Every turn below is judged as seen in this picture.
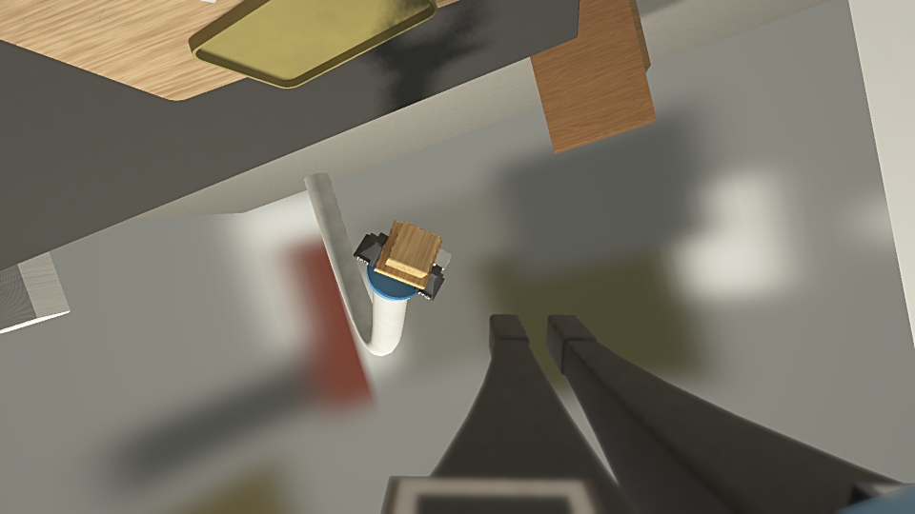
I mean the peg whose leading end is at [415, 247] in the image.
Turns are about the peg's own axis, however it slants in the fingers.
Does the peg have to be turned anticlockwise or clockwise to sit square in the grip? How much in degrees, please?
Clockwise, 9°
